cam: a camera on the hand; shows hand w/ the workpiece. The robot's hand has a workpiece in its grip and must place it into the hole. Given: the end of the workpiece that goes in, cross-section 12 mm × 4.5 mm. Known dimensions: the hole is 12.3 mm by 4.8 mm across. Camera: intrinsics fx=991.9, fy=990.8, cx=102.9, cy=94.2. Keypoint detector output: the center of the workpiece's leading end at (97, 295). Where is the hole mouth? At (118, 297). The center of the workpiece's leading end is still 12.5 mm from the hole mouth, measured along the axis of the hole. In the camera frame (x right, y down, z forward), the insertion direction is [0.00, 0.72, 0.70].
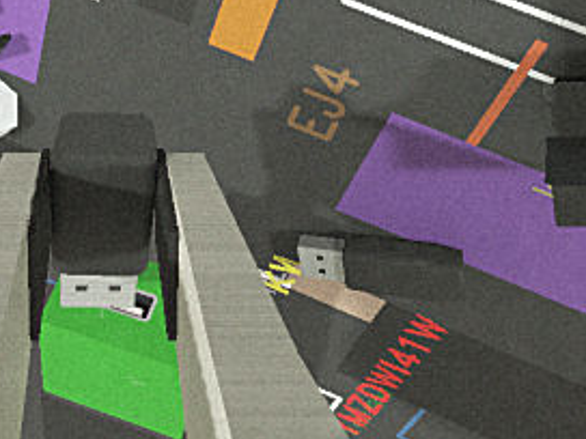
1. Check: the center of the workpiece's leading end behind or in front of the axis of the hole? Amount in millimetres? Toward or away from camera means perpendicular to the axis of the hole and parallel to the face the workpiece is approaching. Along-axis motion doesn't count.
In front, 8.2 mm
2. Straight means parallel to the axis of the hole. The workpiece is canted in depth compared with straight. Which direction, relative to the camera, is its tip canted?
Away from the camera
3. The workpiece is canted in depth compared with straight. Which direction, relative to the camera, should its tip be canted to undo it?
Toward the camera
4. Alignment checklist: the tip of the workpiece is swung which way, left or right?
left
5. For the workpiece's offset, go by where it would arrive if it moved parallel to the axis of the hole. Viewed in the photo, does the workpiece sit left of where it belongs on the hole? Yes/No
Yes
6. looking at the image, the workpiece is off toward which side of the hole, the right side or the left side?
the left side
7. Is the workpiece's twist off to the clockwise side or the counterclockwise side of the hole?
counterclockwise
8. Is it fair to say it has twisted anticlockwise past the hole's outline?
Yes
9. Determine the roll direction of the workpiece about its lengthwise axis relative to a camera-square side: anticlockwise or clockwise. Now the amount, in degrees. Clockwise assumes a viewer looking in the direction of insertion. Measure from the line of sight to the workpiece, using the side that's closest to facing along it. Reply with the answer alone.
Anticlockwise, 2.5°
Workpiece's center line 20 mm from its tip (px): (101, 222)
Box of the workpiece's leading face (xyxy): [60, 283, 134, 308]
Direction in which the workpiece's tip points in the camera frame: [-0.04, 0.69, 0.72]
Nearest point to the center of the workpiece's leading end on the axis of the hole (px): (118, 255)
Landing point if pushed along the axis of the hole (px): (97, 337)
